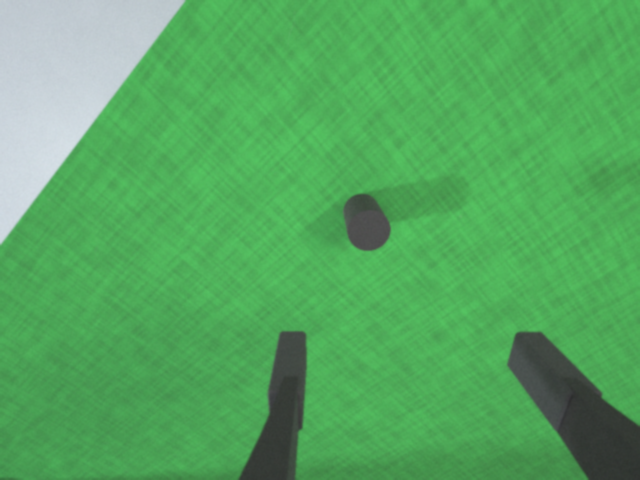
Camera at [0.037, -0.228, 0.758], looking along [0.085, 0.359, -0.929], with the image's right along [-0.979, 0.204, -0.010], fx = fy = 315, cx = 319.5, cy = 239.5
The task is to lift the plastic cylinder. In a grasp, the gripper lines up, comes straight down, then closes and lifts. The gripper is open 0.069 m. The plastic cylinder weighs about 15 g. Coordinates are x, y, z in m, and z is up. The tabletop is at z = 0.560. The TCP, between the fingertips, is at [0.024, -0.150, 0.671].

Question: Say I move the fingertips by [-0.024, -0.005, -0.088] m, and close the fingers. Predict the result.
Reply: A finger hits the plastic cylinder on the way in.

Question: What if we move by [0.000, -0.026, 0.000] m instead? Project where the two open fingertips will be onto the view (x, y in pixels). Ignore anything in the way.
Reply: [288, 282] and [511, 282]

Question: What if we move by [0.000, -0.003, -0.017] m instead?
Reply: [307, 313] and [486, 313]

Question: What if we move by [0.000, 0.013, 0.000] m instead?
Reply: [314, 377] and [509, 377]
